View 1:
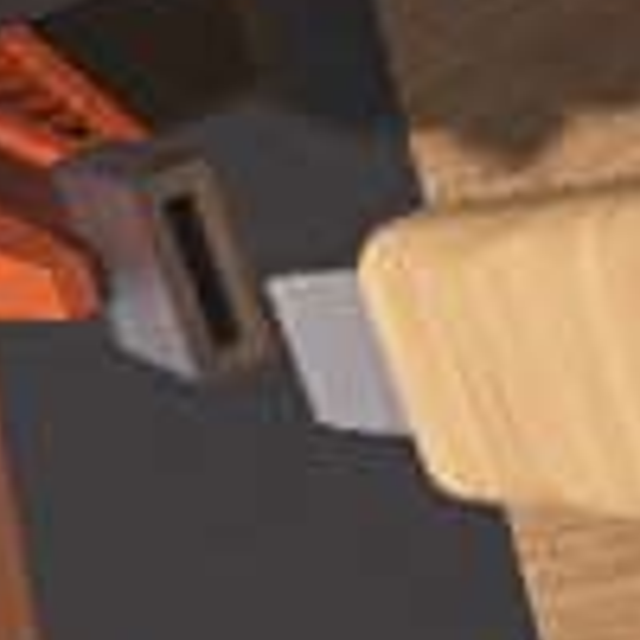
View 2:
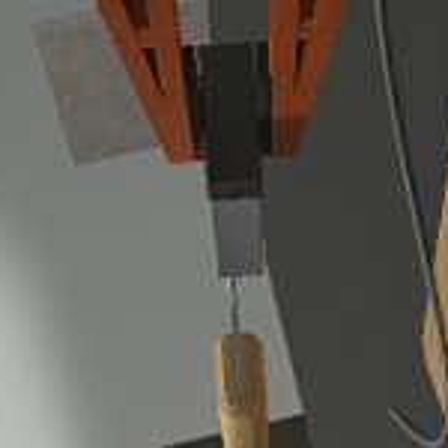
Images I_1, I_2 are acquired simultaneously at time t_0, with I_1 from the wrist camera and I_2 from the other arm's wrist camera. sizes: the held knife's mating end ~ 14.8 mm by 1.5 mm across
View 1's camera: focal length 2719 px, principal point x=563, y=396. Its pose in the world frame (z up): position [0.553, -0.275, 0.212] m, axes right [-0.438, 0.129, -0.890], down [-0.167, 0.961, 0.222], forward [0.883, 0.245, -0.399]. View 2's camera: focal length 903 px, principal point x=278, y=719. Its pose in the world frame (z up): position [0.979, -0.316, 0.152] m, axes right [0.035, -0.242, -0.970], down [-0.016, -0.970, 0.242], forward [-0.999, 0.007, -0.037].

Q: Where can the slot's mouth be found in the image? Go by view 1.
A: x=203, y=271
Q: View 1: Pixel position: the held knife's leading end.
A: x=296, y=349
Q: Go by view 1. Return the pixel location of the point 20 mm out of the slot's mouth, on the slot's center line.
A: x=275, y=296
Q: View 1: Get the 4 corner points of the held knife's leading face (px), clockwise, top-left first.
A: x=266, y=282, x=273, y=279, x=325, y=416, x=318, y=419
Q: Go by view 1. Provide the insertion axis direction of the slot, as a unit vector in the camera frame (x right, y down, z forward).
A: [-0.46, -0.16, 0.87]
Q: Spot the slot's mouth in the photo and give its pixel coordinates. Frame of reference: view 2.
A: x=236, y=217
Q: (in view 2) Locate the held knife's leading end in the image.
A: x=230, y=271
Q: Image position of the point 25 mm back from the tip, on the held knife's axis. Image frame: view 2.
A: x=237, y=339
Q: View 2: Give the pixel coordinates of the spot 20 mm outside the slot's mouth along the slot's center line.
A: x=240, y=272
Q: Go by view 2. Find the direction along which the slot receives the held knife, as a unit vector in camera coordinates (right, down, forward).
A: [0.01, -0.01, -1.00]
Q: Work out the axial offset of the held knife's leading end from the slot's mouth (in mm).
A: 26.7
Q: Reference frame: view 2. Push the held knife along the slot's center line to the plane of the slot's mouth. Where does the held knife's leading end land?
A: x=224, y=197
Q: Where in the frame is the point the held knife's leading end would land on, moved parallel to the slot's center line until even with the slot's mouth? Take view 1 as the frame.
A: x=197, y=311
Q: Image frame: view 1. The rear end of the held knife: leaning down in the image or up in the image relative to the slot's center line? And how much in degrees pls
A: 7 degrees up
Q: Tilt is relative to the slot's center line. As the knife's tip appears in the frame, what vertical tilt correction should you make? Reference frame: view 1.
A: Tip tilted up
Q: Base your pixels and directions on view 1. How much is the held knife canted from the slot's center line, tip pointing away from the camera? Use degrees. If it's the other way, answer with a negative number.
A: +6
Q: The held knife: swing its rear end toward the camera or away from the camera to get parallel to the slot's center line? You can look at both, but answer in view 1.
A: Away
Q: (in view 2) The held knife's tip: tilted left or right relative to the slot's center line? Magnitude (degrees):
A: 0 degrees
